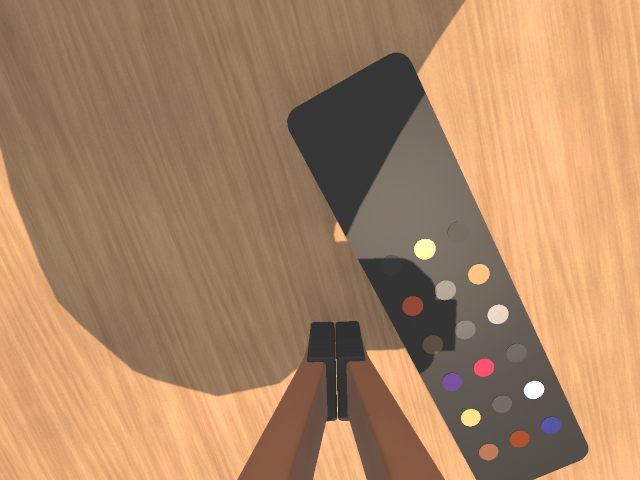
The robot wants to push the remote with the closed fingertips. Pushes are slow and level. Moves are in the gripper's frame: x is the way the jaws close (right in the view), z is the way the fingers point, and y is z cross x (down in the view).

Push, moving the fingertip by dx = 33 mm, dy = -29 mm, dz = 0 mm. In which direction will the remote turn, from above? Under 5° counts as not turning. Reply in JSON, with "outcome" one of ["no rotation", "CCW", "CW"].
{"outcome": "CW"}
